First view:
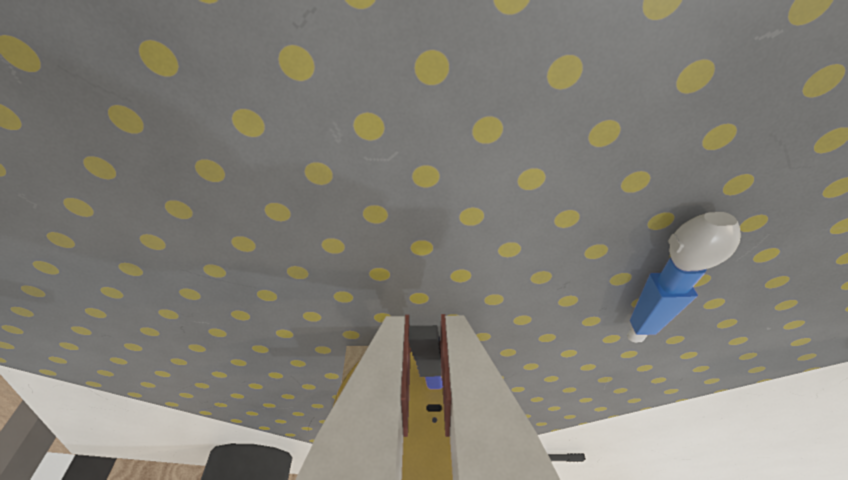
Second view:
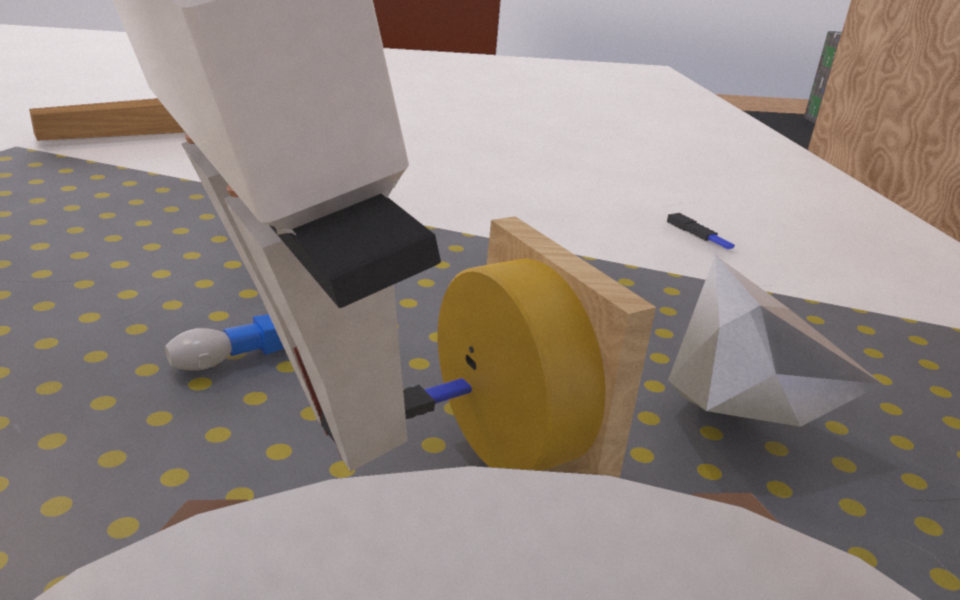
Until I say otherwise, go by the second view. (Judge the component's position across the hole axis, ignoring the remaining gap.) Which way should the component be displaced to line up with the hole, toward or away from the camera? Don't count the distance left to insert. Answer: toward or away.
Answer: toward

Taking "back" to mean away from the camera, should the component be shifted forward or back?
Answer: forward

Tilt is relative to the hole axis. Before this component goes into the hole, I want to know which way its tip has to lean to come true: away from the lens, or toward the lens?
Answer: Toward the lens

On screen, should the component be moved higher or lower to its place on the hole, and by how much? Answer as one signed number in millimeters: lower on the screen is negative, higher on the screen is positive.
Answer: +6.0 mm

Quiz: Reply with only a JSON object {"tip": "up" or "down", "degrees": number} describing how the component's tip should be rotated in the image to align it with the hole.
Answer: {"tip": "down", "degrees": 2}

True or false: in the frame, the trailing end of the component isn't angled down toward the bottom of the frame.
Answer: False
